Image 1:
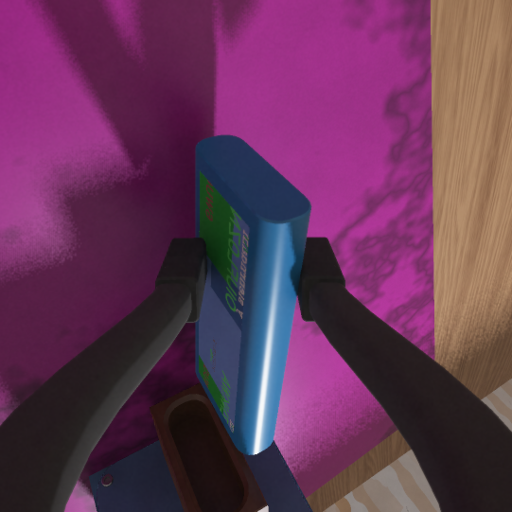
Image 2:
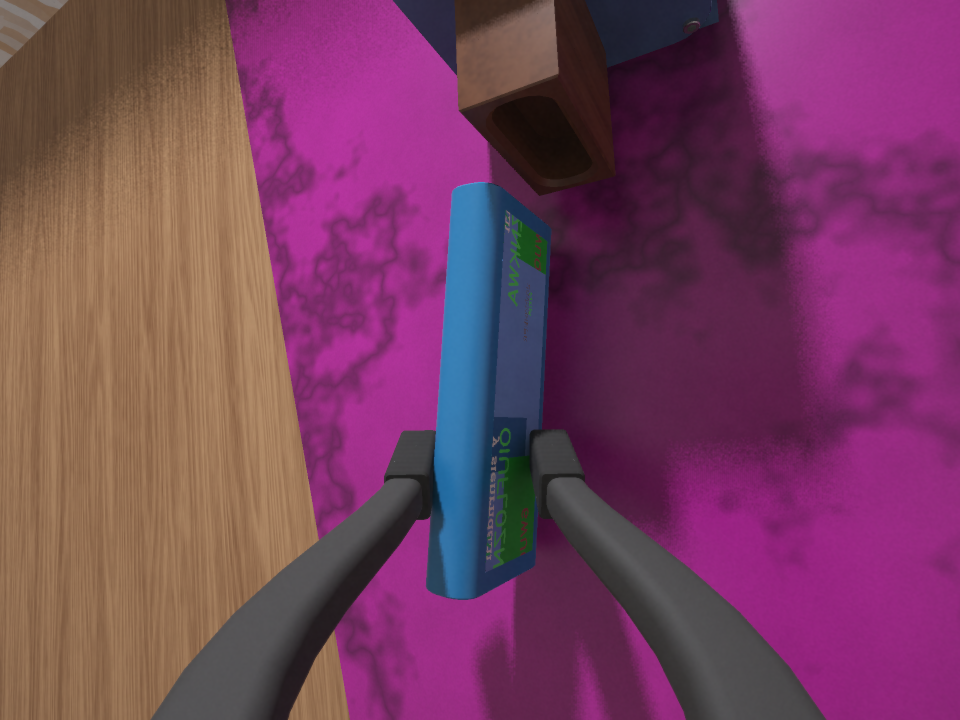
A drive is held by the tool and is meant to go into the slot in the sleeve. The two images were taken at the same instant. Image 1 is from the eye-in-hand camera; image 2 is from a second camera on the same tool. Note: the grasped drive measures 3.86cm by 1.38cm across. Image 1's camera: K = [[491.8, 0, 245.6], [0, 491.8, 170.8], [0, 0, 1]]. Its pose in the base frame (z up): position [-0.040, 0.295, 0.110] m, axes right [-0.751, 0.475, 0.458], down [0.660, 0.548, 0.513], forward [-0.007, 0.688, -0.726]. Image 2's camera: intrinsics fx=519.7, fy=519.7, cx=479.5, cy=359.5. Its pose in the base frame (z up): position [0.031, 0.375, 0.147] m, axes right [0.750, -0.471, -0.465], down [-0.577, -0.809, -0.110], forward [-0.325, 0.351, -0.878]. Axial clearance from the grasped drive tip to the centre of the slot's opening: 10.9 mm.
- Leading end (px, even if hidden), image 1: (232, 400)
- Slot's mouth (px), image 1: (203, 451)
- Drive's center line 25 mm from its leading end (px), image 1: (236, 354)
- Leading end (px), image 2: (505, 211)
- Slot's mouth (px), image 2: (546, 148)
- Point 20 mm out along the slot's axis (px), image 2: (551, 225)
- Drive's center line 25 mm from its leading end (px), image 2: (500, 304)
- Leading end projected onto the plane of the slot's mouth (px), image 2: (503, 173)
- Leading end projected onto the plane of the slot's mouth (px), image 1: (234, 416)
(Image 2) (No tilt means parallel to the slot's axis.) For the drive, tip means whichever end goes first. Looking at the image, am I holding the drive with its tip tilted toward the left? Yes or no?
No
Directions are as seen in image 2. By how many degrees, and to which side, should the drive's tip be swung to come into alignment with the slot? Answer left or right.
6 degrees, left
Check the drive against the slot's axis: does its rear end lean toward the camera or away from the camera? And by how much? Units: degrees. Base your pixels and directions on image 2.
2° away
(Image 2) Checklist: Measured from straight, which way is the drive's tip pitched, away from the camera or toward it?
The tip is pitched 2° toward the camera.
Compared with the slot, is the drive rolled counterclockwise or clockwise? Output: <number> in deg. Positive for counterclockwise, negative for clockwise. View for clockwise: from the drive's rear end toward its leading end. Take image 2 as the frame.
3
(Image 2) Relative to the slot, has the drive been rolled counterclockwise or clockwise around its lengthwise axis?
Counterclockwise
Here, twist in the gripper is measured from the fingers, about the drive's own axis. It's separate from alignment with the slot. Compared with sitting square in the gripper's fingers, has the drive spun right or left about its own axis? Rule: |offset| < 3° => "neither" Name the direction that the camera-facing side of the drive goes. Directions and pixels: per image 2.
Left
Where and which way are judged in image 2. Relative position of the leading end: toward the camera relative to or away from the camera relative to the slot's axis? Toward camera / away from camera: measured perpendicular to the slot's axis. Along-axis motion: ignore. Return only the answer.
Away
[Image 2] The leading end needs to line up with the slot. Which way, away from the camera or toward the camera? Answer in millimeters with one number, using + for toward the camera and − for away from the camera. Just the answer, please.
10.5
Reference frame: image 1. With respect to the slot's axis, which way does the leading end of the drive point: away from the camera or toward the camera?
Toward
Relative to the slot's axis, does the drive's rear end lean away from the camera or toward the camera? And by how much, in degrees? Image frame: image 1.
2° away
